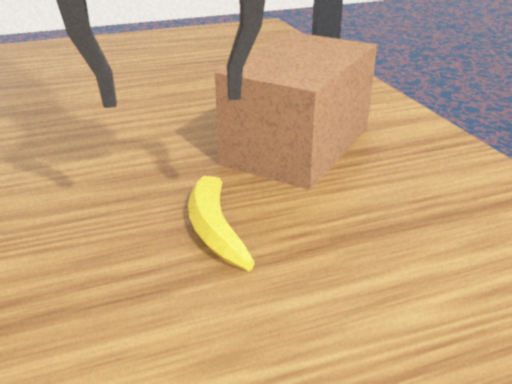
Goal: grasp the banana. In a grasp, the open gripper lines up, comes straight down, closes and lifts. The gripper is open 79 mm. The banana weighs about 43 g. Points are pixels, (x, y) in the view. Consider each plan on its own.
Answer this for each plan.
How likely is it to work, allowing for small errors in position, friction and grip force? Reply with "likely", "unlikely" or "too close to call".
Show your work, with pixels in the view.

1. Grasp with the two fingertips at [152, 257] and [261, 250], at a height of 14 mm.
Way in: clear.
The fingers overlap it by 4 mm from their tips.
They meet a corner or a slope.
That's too steep for friction to hold.
Answer: unlikely

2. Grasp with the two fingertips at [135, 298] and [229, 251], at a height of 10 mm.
Way in: a finger hits the banana at [227, 236].
Answer: unlikely

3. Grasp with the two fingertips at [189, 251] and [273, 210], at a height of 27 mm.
Way in: clear.
Between the pads: nothing. They close 7 mm short of it.
Answer: unlikely
